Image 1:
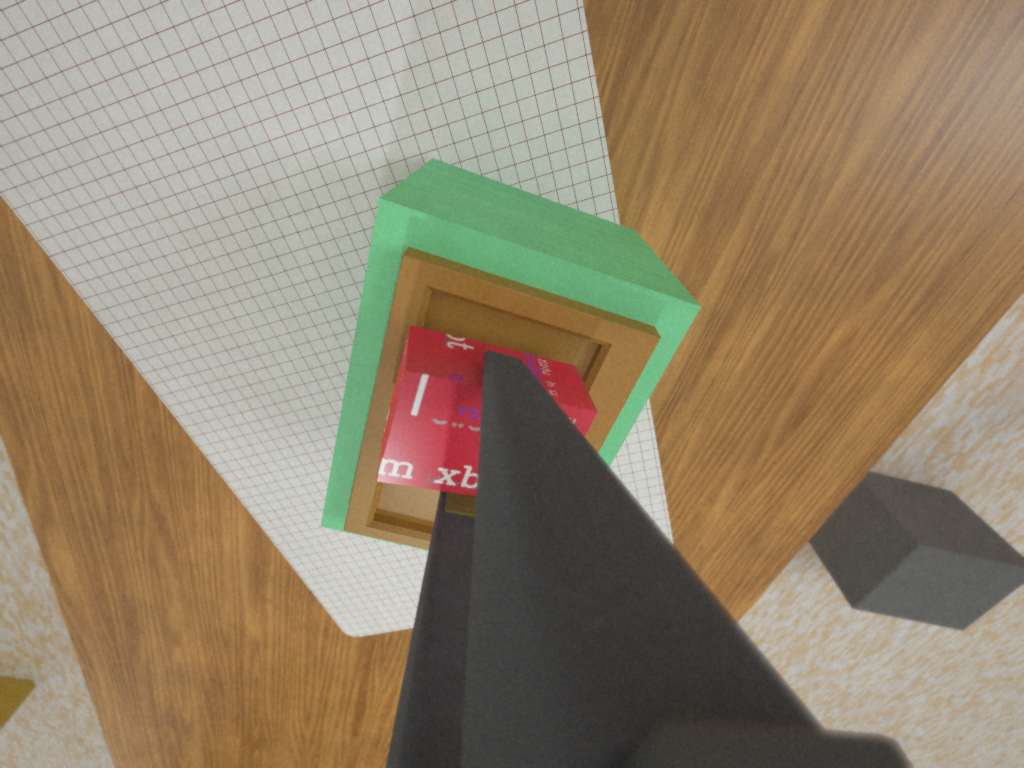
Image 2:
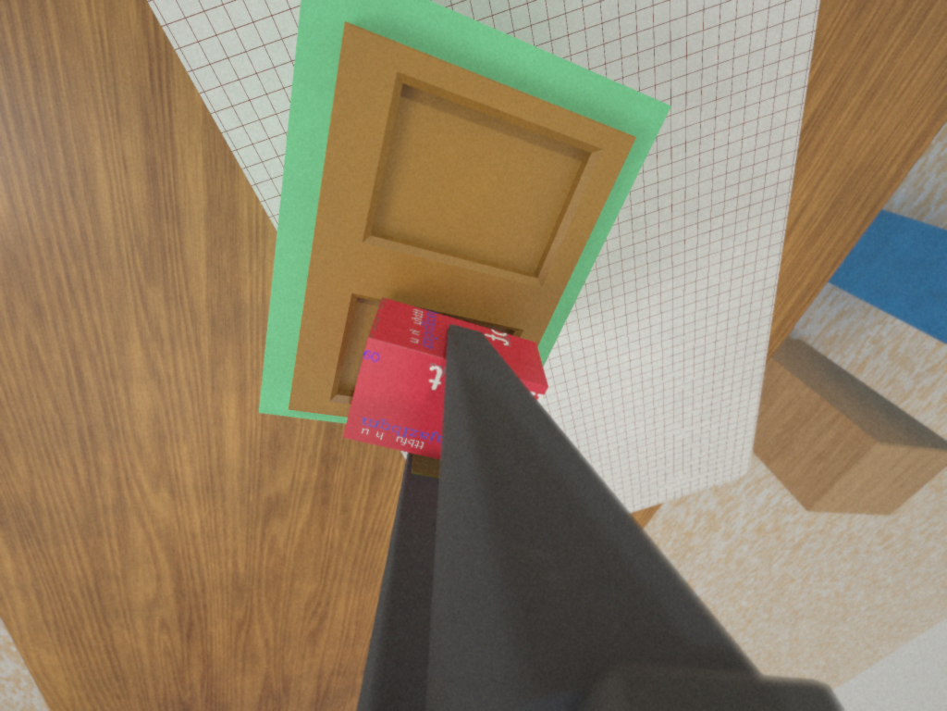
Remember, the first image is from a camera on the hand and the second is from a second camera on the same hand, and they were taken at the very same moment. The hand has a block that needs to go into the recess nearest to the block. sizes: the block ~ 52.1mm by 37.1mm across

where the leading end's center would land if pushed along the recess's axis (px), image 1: (480, 385)
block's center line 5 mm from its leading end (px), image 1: (480, 405)
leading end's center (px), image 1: (479, 396)
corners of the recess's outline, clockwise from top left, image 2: (357, 300), (516, 333), (479, 418), (336, 398)

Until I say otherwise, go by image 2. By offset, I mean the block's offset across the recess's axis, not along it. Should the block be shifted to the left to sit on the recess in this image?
Yes

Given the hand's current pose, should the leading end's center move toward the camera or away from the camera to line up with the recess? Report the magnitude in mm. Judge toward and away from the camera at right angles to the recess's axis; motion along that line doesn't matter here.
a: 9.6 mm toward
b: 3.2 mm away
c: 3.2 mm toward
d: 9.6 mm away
b

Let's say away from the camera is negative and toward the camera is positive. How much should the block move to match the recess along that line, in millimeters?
-3.2 mm
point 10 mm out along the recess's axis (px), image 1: (498, 392)
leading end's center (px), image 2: (444, 365)
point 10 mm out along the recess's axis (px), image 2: (427, 383)
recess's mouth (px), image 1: (499, 376)
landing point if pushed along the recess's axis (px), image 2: (442, 355)
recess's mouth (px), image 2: (425, 366)

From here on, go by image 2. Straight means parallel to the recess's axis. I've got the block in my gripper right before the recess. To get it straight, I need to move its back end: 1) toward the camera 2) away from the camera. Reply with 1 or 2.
2
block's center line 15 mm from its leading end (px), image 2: (443, 392)

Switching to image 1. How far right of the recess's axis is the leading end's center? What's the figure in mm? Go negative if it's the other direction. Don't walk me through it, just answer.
-5.9

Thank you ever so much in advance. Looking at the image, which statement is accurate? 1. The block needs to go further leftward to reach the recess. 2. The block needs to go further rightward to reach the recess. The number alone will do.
2
